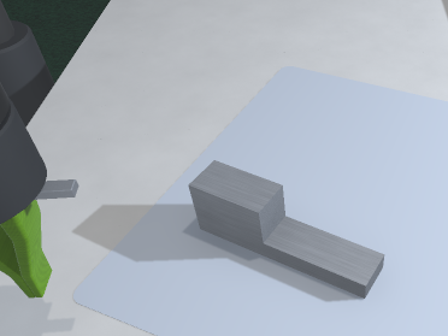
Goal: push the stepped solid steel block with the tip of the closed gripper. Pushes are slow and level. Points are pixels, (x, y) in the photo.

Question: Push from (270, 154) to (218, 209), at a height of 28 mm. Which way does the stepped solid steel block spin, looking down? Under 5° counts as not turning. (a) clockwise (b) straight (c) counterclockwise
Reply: c
